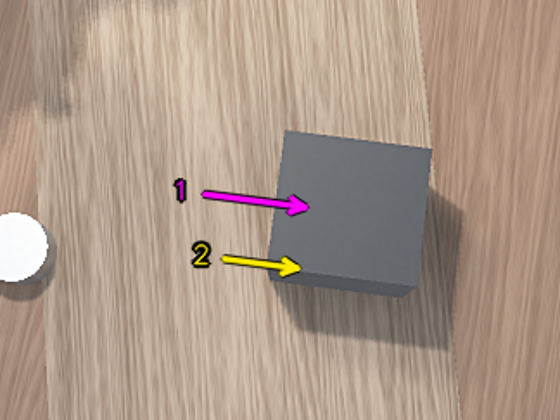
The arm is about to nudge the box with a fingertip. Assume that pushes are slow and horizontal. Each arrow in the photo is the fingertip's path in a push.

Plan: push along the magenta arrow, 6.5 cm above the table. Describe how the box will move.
It slides along with almost no turn.

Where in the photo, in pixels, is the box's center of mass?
[346, 218]

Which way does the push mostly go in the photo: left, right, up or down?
right

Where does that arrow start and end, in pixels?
From [204, 194] to [304, 207]
